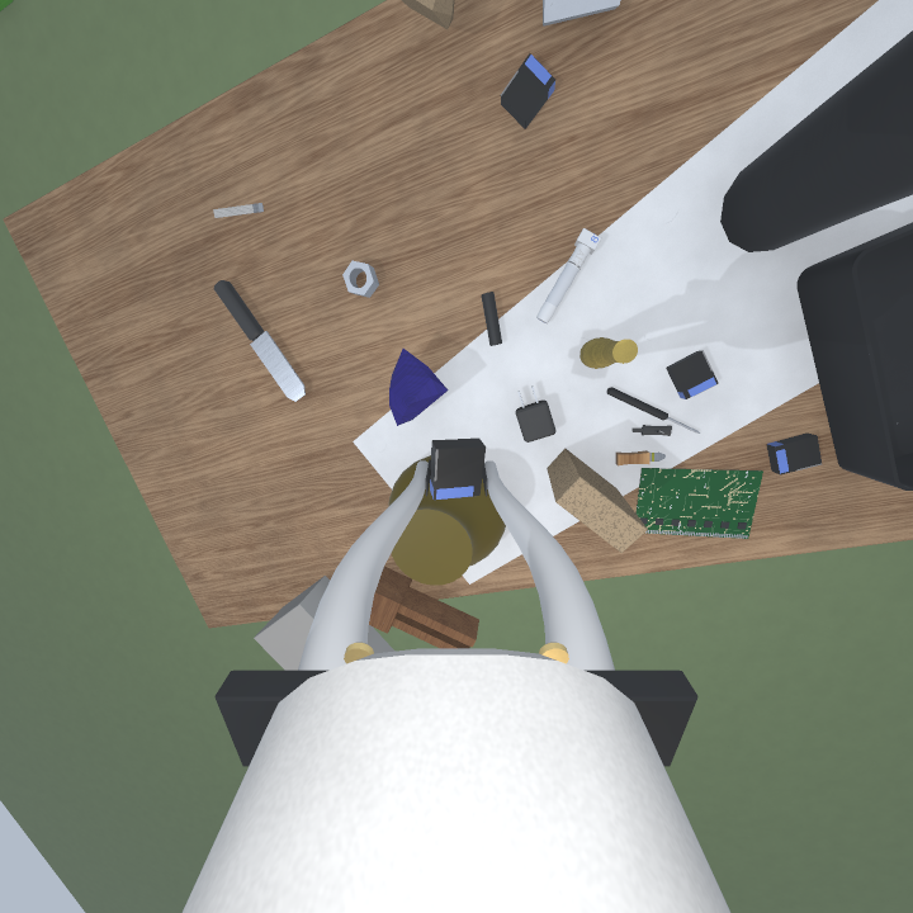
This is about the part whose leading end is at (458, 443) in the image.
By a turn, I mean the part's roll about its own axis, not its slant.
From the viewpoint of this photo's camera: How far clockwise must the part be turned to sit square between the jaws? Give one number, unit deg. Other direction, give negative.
15
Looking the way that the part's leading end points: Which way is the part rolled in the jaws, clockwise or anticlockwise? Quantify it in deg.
15° clockwise
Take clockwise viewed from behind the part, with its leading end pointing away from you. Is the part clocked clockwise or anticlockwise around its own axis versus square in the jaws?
clockwise
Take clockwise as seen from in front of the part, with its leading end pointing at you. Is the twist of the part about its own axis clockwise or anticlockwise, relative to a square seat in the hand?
anticlockwise
